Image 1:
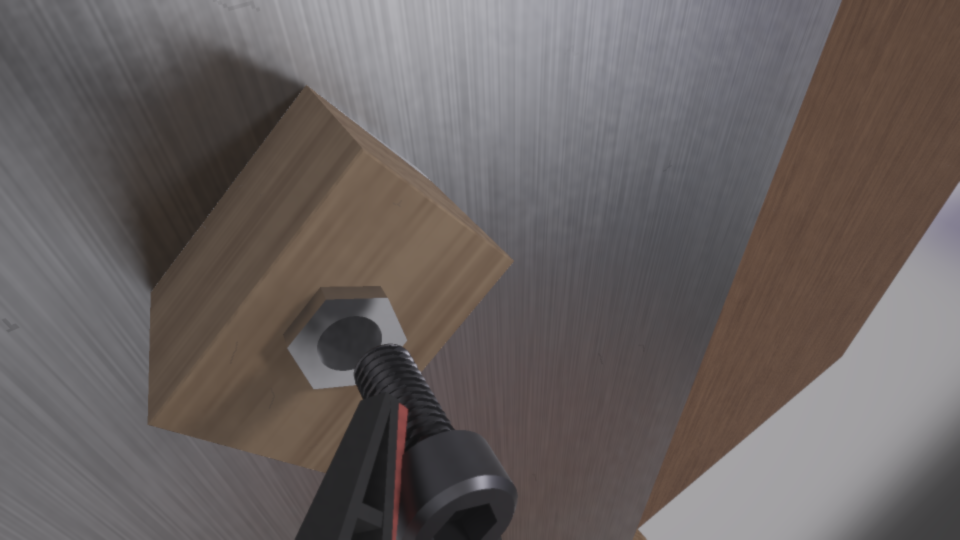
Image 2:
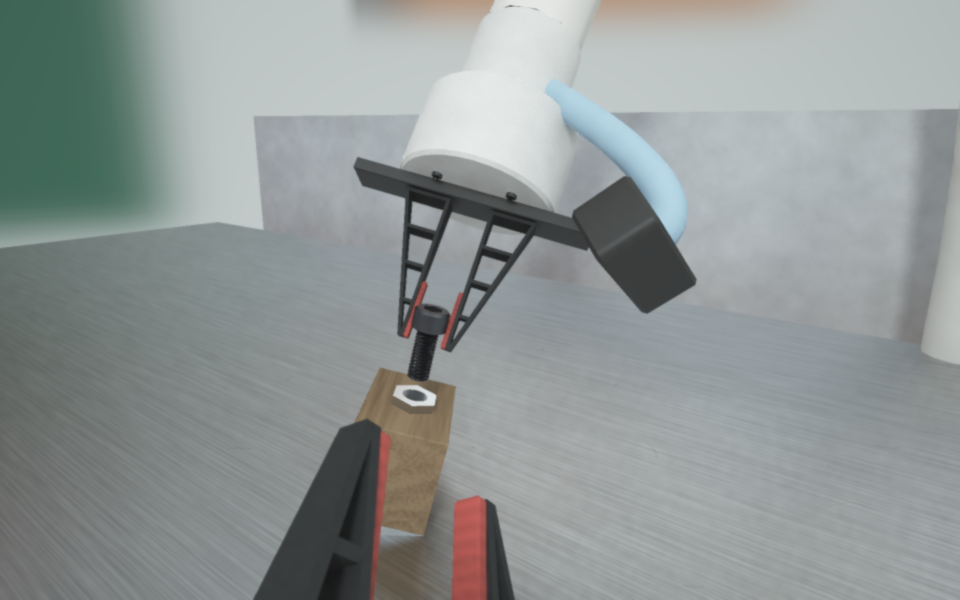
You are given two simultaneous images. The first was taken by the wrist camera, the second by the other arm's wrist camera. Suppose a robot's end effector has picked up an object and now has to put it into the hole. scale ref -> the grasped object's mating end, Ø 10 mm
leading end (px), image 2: (417, 377)
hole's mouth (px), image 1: (350, 344)
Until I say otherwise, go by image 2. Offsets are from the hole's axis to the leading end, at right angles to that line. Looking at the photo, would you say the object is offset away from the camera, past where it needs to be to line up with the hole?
No
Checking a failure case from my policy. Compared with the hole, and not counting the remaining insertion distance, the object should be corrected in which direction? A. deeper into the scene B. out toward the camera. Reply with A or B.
A
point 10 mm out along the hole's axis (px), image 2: (420, 375)
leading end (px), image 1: (382, 367)
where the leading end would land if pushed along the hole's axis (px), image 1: (364, 332)
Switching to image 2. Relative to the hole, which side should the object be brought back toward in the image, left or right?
Right
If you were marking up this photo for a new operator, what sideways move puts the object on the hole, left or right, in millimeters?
Right, 0.8 mm
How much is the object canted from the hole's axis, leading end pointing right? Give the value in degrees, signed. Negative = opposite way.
+1
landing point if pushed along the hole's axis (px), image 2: (412, 397)
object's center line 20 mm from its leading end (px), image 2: (427, 335)
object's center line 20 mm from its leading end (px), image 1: (428, 457)
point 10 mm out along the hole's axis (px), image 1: (366, 379)
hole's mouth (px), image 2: (415, 395)
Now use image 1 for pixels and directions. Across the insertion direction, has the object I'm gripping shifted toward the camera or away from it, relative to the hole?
It has shifted toward the camera.
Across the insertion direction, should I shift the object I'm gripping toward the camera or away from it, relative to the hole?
I should shift it away from the camera.
